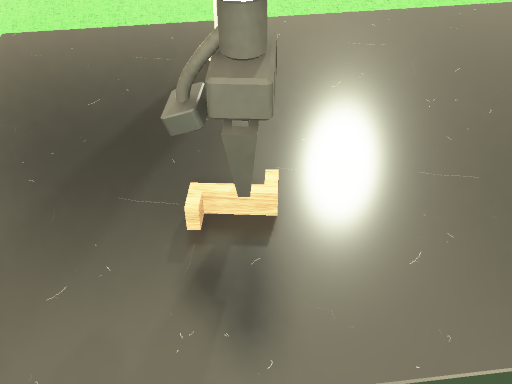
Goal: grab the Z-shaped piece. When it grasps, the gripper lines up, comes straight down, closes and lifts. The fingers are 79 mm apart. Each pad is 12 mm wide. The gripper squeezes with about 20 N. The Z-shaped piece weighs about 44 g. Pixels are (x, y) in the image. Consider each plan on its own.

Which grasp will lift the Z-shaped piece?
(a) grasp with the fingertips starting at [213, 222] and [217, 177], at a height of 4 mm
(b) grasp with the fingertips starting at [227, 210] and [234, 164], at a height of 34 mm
(a)

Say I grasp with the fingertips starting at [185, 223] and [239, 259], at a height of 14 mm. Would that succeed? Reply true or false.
false

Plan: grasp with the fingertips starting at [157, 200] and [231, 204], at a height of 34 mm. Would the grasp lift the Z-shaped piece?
No.
